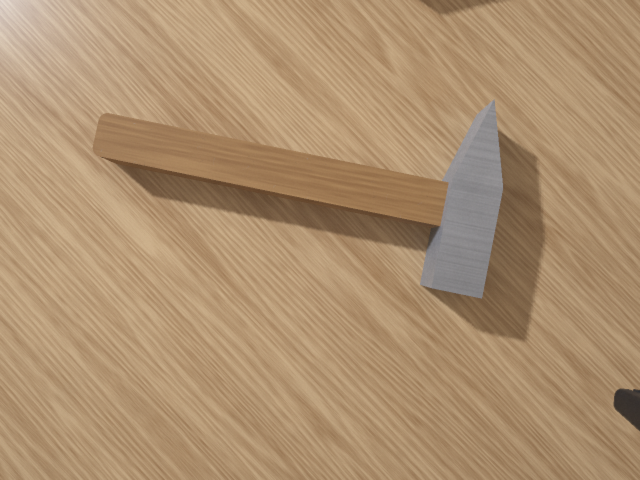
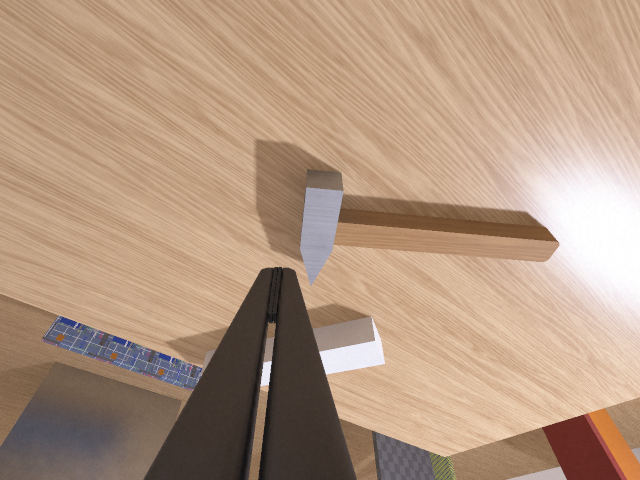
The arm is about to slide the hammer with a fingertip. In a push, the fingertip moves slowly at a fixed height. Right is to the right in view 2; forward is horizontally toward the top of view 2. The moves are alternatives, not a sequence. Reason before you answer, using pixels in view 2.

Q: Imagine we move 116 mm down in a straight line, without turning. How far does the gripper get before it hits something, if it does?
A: Path of the gripper's tip: (278, 271) to (294, 139)
Height above the table: 107 mm to -9 mm
After 107 mm, a finger hits the table at (295, 142).
Answer: About 107 mm

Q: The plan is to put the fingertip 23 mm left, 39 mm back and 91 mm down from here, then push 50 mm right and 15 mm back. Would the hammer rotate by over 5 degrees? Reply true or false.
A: Center of mass: (332, 225)
Path: (260, 212) to (336, 230)
The line of the push goes through the center of mass.
That leaves almost no lever to turn it.
Answer: false

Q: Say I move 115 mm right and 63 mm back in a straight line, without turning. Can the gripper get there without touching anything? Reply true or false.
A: Path of the gripper's tip: (278, 271) to (520, 359)
Height above the table: 107 mm to 107 mm
Nothing is in the way.
Answer: true

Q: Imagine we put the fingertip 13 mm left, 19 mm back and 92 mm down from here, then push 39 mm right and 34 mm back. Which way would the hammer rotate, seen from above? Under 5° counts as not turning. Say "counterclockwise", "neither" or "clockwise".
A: Center of mass: (332, 225)
Path: (273, 186) to (334, 229)
Looking along the push, its line passes 1 mm left of the center of mass.
The fingertip meets that side 35° from head-on, so it slides along it, and the force ends up left of the center of mass.
That turns it clockwise.
Answer: clockwise

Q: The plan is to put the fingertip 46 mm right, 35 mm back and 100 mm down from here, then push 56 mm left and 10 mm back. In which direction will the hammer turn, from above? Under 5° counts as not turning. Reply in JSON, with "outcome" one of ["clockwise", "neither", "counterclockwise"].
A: Center of mass: (332, 225)
Path: (364, 199) to (281, 211)
Looking along the push, its line passes 15 mm right of the center of mass.
Pushing on the right turns it counterclockwise.
Answer: {"outcome": "counterclockwise"}

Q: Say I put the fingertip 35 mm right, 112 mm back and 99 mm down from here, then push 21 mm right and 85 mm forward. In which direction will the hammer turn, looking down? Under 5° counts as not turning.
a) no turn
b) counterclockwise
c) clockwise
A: Center of mass: (332, 225)
Path: (343, 279) to (380, 190)
Looking along the push, its line passes 24 mm right of the center of mass.
Pushing on the right turns it counterclockwise.
Answer: b
